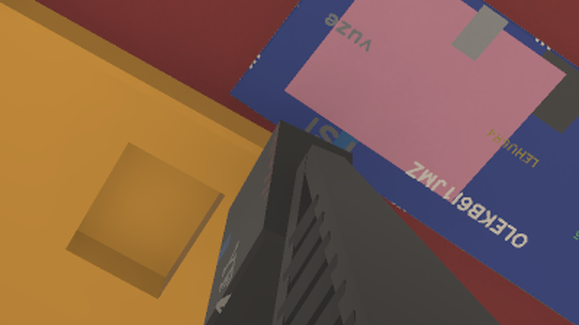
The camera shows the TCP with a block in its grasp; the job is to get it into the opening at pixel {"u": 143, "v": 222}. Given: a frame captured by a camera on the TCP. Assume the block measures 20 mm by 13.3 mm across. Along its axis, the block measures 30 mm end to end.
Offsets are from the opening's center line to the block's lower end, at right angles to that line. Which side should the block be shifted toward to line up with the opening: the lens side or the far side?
the far side
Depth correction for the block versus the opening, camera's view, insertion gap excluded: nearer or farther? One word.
farther
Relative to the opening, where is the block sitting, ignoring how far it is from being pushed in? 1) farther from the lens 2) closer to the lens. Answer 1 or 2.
2
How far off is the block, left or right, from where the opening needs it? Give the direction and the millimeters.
22 mm right
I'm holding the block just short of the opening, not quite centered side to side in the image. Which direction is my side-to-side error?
Rightward.
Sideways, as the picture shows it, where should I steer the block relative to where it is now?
Further left
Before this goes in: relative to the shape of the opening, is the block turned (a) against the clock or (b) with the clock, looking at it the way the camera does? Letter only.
a
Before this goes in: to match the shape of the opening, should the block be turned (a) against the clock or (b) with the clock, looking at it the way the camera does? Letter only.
b
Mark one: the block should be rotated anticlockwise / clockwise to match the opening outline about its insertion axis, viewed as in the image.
clockwise
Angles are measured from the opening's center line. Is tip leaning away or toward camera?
toward
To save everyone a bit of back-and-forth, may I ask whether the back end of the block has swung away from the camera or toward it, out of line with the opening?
Away
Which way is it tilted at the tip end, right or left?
left
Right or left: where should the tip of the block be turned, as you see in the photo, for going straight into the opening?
right
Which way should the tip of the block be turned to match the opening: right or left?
Right
